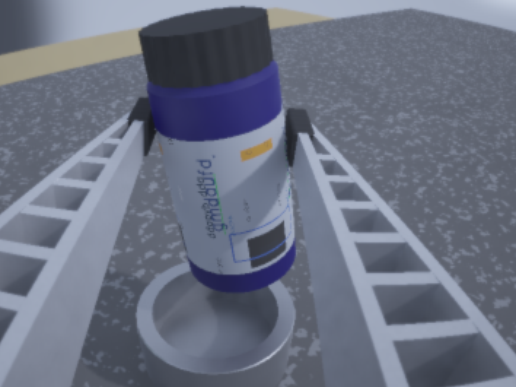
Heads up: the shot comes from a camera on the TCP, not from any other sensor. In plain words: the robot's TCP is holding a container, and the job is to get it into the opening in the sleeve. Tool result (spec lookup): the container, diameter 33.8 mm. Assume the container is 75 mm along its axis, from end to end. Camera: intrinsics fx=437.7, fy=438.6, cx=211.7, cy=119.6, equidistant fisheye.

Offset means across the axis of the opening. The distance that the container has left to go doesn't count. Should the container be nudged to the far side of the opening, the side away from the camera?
No

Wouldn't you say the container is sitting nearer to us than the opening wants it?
No

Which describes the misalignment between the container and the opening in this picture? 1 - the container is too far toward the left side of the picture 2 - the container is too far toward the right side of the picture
2

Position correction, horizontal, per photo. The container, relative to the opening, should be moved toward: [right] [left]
Left

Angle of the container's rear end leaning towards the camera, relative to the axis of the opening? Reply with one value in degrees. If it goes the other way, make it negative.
0

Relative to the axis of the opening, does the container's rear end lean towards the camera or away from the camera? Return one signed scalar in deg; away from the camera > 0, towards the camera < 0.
0
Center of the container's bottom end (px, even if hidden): (242, 259)
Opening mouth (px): (215, 308)
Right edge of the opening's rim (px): (278, 307)
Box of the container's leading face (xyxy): [197, 231, 289, 292]
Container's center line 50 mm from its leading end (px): (218, 114)
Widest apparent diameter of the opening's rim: 126 px
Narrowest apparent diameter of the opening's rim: 91 px
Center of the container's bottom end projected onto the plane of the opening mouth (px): (242, 294)
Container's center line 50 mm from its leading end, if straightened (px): (245, 113)
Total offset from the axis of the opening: 11.2 mm
